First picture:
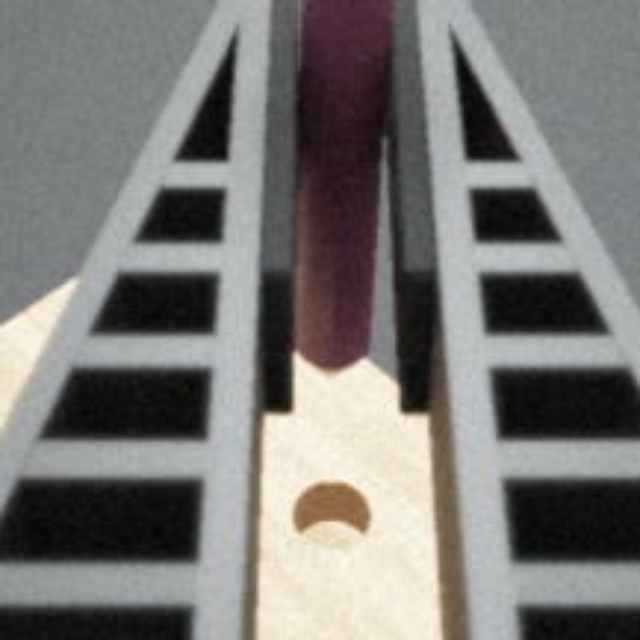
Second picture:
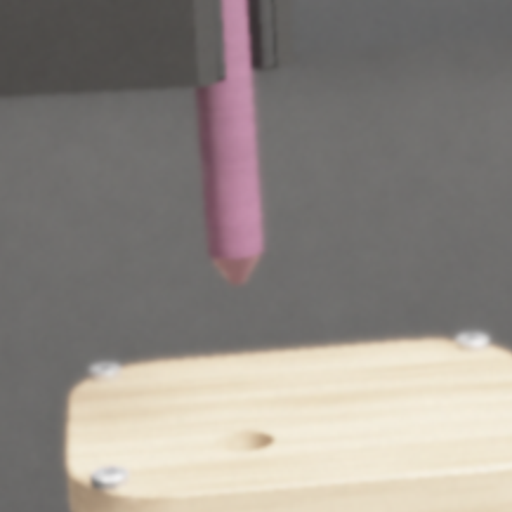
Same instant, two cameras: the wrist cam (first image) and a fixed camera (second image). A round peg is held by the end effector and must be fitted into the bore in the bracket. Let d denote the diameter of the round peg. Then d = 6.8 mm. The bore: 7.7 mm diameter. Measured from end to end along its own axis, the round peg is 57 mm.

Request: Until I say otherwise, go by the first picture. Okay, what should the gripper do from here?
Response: It's lined up and straight, so guide it straight in.
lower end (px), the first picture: [330, 370]
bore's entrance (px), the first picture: [331, 515]
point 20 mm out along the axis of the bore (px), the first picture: [332, 378]
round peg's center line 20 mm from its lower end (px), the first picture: [337, 209]
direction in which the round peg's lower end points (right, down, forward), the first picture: [-0.03, 0.82, 0.57]
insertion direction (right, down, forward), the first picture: [0.00, 0.82, 0.57]
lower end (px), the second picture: [237, 282]
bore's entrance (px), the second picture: [245, 441]
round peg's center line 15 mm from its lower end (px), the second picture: [228, 163]
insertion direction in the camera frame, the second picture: [0.07, 0.93, 0.36]
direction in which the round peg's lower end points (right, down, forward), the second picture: [0.09, 0.92, 0.38]
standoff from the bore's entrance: 21.1 mm
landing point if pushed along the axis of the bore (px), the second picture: [246, 440]
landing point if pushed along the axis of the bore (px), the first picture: [329, 515]

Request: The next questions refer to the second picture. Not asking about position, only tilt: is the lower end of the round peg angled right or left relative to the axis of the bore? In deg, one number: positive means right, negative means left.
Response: +1
